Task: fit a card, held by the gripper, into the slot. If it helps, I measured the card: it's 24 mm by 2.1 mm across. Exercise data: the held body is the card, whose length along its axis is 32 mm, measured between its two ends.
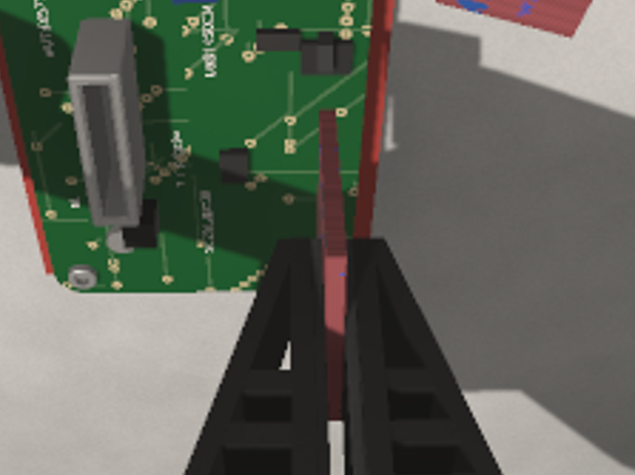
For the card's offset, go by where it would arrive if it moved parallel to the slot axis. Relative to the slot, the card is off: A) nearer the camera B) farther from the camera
A

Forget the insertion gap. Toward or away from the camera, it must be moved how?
Away from the camera

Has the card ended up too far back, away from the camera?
No

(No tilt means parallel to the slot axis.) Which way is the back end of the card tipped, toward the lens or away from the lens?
Toward the lens

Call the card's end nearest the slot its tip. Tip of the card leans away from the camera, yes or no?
Yes

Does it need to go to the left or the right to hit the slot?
left

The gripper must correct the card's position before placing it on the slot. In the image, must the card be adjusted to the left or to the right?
To the left

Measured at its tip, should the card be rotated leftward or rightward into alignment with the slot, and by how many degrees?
Leftward, 2°

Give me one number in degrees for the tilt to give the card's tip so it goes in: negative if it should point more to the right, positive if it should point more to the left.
+2°
